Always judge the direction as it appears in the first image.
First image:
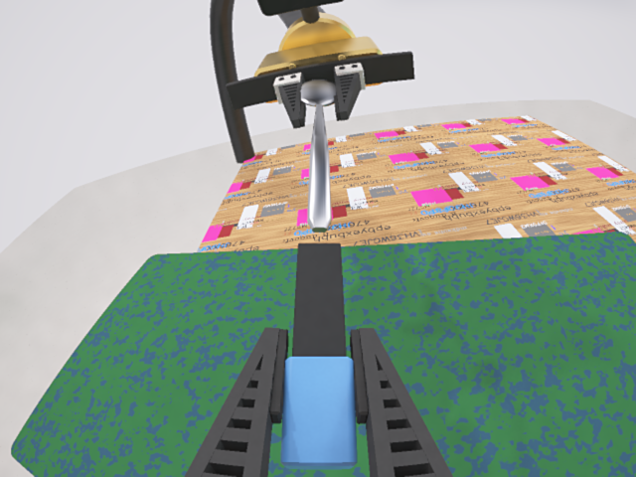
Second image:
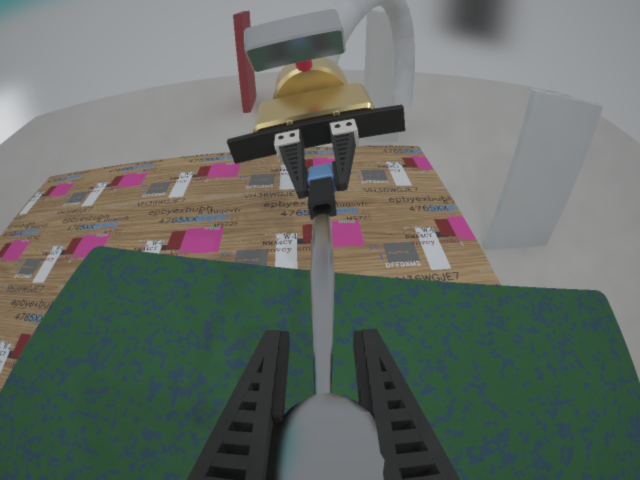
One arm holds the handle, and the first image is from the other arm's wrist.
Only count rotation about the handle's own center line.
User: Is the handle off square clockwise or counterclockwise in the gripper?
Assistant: clockwise

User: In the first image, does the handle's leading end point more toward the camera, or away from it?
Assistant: toward

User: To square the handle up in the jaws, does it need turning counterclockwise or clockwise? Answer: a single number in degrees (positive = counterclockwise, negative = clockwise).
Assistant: +11
